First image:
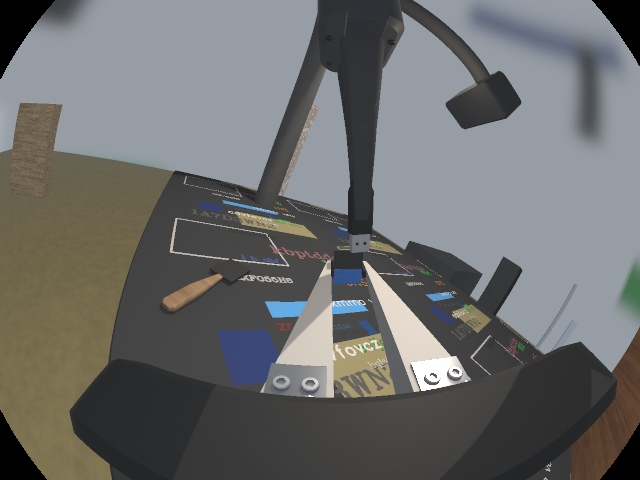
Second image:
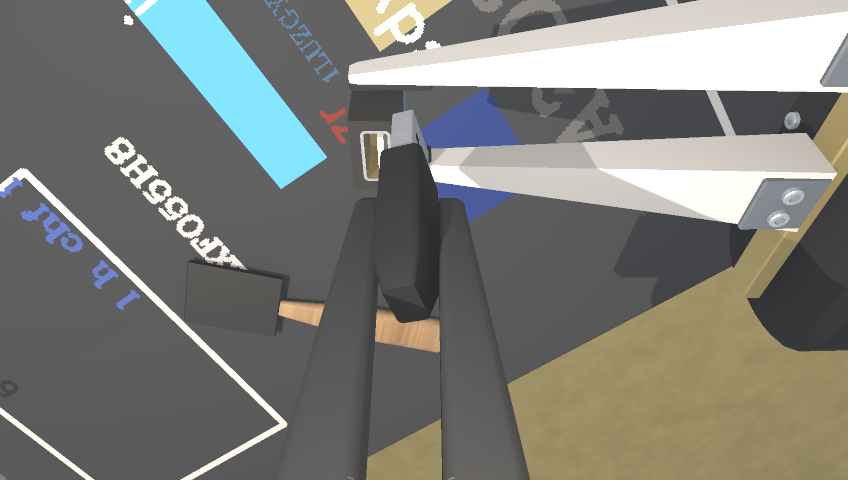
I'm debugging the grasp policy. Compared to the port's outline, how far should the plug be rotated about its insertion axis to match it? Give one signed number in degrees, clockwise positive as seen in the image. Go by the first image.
16°

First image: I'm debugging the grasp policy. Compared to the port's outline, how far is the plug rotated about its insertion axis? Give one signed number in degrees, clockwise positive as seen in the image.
-16°

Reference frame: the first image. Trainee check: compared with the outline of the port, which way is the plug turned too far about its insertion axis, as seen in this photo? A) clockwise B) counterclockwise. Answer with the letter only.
B

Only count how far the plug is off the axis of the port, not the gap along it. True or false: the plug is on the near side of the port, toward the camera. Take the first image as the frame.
True

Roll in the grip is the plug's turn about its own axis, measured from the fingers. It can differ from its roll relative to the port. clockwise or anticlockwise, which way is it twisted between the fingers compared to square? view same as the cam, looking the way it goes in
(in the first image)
anticlockwise

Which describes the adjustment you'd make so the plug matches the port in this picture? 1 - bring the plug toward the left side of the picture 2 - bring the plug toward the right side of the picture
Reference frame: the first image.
1

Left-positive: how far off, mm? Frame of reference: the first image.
-7 mm

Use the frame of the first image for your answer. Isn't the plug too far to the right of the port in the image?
Yes
